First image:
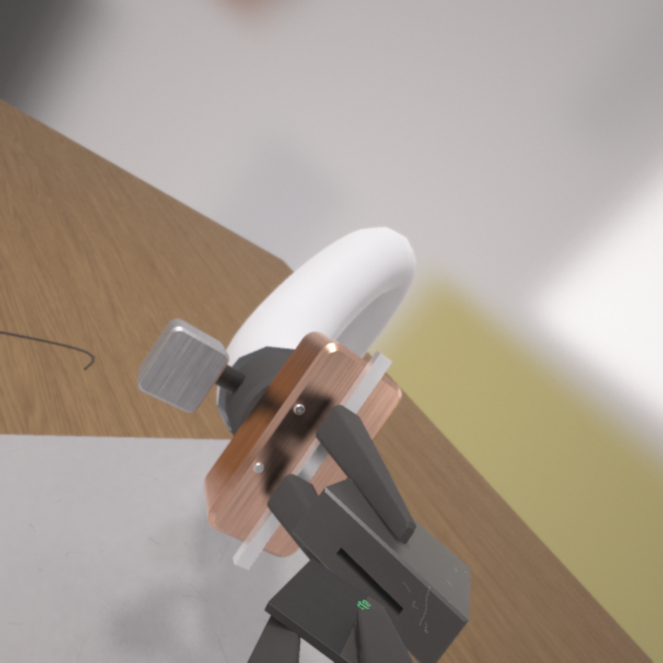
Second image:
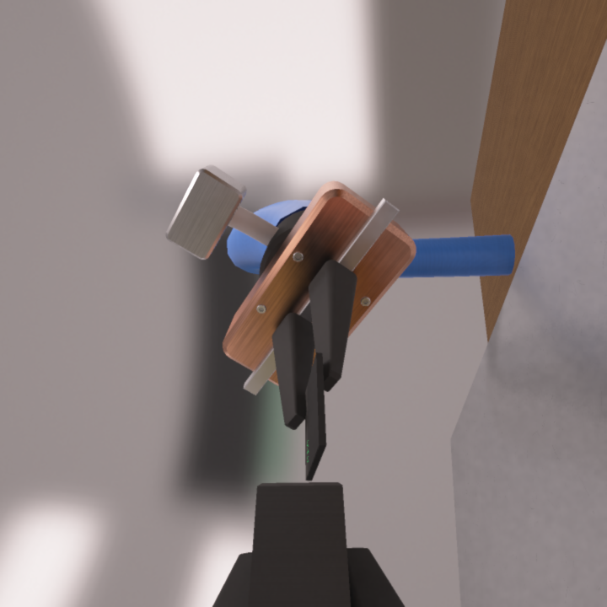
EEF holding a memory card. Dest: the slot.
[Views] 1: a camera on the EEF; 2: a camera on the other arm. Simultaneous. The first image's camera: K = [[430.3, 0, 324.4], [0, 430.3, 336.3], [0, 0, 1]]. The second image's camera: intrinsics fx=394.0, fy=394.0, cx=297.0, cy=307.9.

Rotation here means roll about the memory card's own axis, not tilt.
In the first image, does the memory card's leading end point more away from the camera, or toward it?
Away
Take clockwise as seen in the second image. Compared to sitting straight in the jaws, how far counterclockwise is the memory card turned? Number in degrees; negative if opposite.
27
